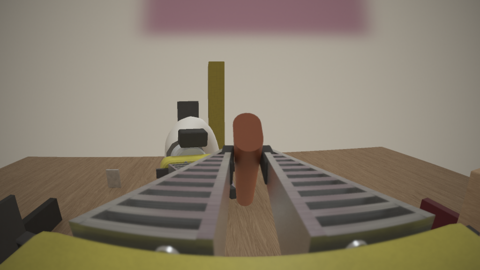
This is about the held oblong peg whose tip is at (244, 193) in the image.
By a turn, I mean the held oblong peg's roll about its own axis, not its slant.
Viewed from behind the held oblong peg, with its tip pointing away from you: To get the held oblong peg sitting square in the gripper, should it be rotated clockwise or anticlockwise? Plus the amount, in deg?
5° clockwise
